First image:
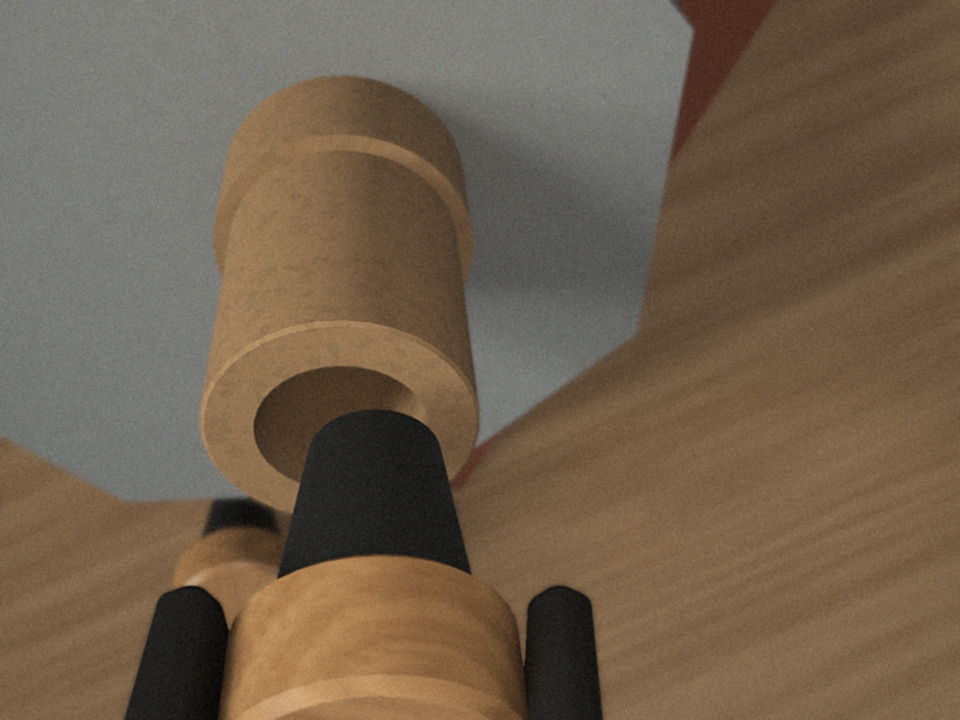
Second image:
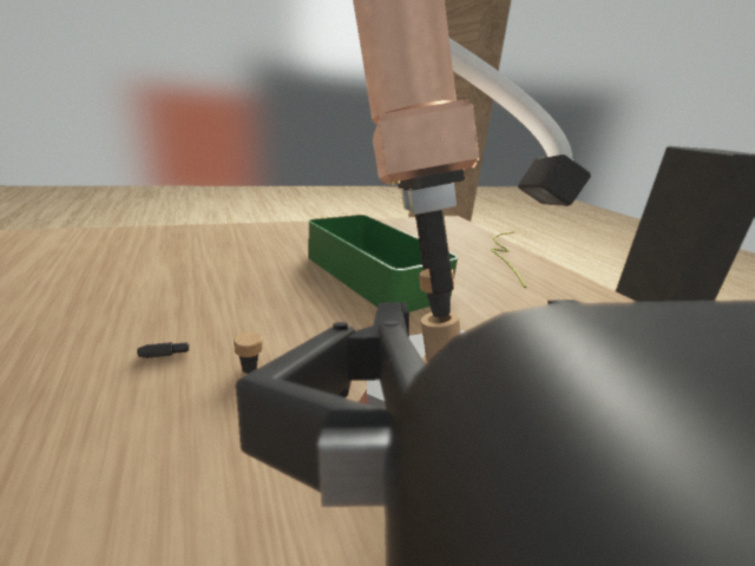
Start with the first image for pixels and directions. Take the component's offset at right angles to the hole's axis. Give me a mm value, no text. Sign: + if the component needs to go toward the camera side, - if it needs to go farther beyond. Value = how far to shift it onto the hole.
-1.3
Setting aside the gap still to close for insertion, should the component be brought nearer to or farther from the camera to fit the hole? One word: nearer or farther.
farther
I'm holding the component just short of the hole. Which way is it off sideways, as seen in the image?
Right.
